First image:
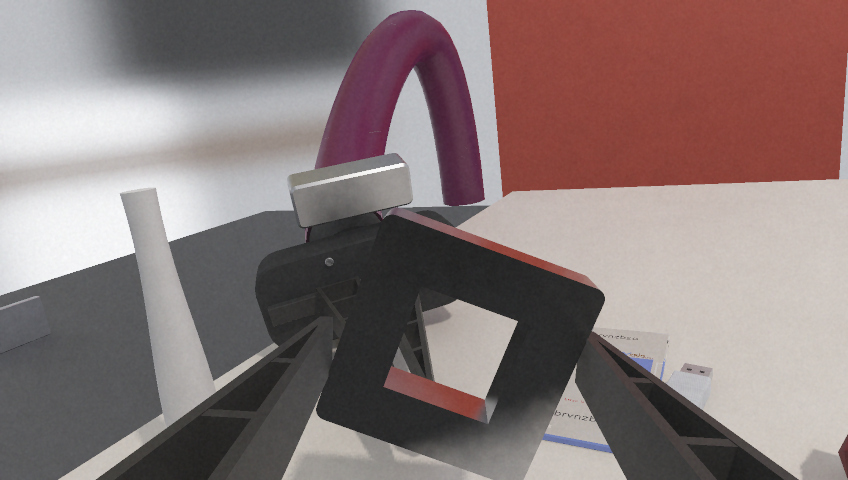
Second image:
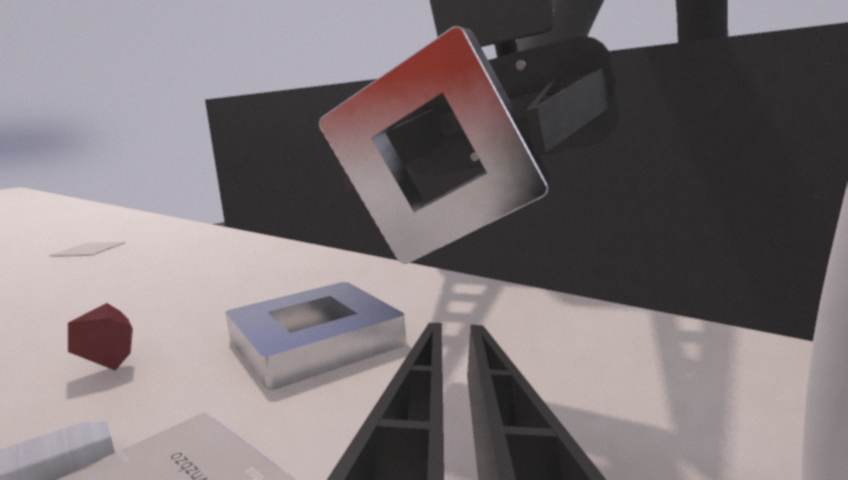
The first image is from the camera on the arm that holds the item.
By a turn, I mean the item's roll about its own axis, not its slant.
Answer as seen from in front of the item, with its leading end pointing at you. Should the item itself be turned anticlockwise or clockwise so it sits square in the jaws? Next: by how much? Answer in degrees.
Clockwise, 17 degrees

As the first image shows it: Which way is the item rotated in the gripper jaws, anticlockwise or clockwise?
Clockwise

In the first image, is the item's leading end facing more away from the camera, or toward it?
Away
